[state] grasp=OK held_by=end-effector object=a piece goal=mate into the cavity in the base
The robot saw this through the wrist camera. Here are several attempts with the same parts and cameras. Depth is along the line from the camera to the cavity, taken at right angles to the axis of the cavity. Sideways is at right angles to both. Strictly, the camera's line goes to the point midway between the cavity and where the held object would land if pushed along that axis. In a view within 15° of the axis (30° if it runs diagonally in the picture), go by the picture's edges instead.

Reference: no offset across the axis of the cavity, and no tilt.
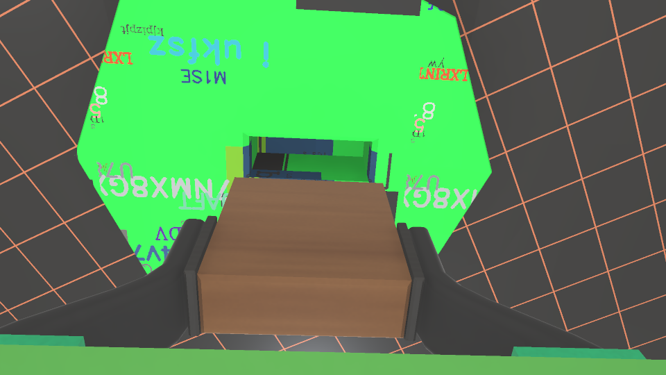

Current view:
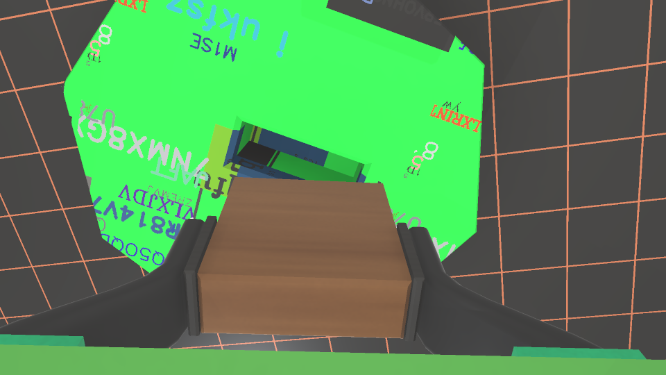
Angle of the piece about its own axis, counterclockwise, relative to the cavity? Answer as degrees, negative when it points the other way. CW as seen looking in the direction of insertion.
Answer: 15
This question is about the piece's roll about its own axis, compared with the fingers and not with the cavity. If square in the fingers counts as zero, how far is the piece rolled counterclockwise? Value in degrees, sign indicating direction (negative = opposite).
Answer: 0
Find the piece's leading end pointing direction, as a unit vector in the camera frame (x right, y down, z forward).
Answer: [-0.03, -0.41, 0.91]

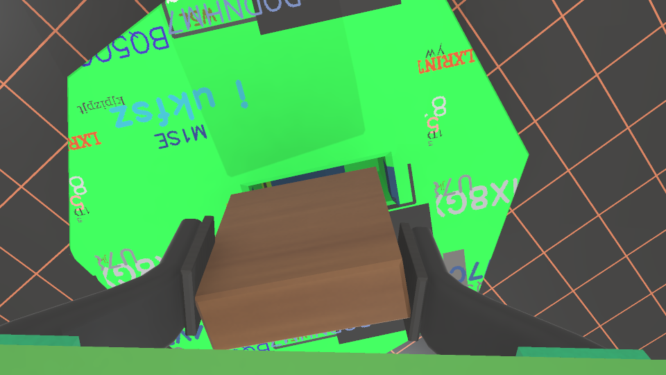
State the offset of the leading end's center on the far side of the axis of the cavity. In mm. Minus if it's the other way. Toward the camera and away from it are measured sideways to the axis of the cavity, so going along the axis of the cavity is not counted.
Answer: -2.1
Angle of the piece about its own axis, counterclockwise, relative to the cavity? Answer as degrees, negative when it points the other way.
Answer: 0
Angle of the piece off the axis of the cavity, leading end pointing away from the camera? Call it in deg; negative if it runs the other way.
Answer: 0
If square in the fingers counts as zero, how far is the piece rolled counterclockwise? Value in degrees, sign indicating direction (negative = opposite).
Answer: 14
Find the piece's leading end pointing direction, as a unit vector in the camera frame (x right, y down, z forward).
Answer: [-0.03, -0.41, 0.91]

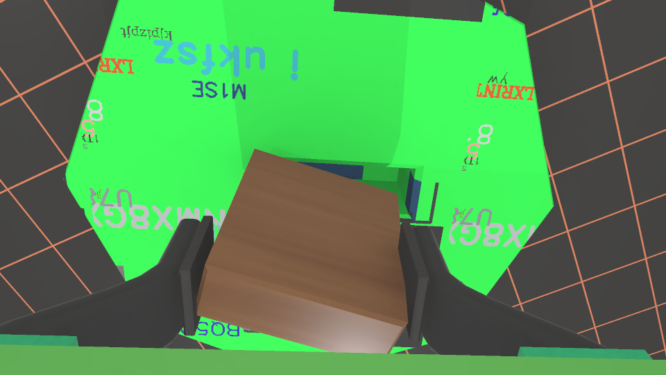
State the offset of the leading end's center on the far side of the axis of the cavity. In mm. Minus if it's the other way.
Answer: -2.0
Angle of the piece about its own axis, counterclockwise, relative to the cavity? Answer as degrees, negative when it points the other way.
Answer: -14
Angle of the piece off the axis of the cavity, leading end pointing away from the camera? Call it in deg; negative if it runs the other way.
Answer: -8
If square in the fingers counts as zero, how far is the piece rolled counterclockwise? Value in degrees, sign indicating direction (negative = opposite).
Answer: -15
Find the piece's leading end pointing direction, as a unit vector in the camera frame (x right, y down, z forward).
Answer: [0.07, -0.53, 0.84]

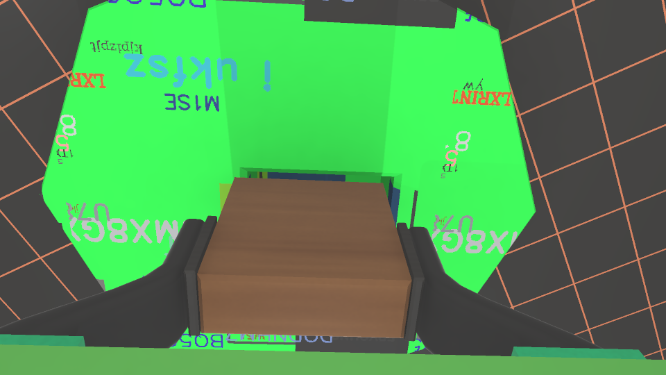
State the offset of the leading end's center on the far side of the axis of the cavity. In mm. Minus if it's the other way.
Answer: -0.2
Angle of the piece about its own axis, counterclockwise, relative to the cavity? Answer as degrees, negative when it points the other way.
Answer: 0
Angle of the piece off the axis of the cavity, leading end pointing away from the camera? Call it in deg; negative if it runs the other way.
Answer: 0
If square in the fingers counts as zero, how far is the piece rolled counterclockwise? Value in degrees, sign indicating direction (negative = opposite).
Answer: 0
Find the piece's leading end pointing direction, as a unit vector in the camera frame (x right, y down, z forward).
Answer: [-0.03, -0.41, 0.91]

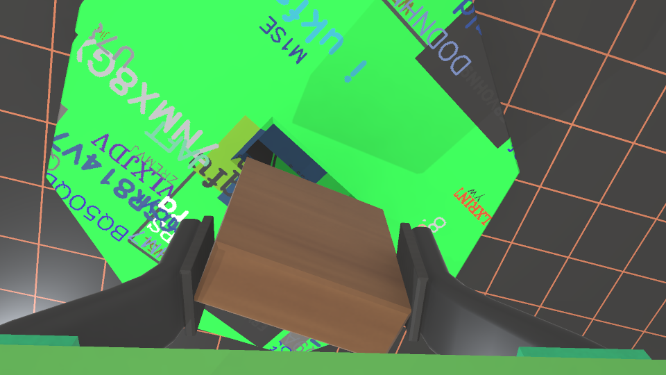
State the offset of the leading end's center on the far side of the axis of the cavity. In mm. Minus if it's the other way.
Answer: -0.2
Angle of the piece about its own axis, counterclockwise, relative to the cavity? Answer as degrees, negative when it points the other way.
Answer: 21
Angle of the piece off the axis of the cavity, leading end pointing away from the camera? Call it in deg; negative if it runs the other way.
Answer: 1
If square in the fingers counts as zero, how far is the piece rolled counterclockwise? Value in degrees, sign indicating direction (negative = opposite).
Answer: -21
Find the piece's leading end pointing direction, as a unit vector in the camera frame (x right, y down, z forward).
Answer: [-0.04, -0.39, 0.92]
